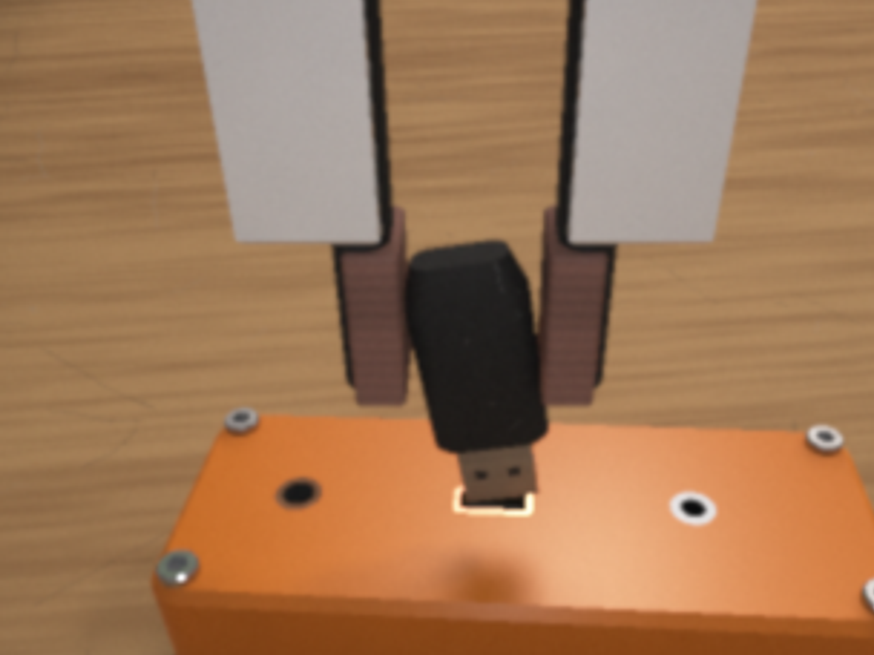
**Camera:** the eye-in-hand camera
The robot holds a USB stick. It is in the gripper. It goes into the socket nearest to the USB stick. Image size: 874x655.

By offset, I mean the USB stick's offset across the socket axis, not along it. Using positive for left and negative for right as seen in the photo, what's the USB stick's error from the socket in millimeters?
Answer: -1.6 mm

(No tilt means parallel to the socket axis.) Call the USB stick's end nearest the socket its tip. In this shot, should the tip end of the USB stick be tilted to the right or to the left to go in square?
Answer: It should be tilted to the left.

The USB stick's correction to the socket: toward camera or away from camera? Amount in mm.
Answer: Away from camera, 7.9 mm.

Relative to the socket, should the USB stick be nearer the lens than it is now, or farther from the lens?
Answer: Farther
